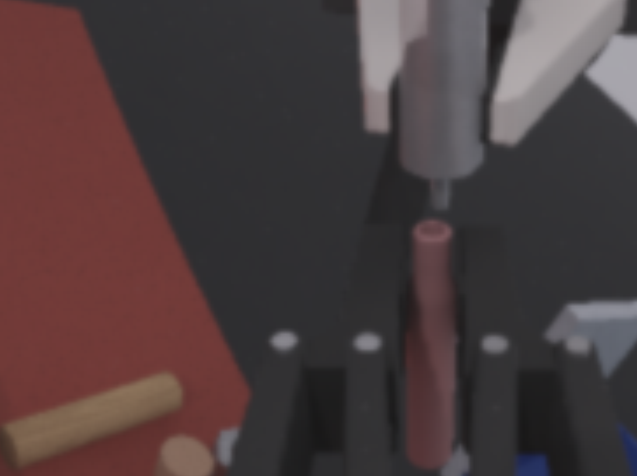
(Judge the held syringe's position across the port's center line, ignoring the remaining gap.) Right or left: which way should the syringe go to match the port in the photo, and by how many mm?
Left, 1.5 mm
